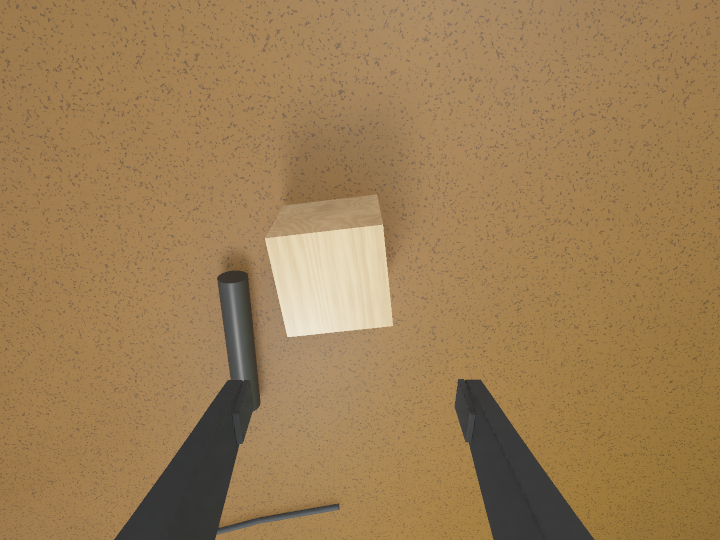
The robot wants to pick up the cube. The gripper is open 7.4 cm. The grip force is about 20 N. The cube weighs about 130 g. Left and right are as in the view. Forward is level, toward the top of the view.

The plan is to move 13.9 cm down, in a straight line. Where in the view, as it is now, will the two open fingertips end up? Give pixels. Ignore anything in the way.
(299, 249) and (409, 250)

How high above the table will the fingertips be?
0.3 cm

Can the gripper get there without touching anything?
No.

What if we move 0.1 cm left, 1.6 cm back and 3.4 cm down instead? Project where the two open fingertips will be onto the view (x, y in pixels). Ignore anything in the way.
(270, 368) and (433, 367)

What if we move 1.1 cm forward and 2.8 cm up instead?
(226, 431) and (481, 430)
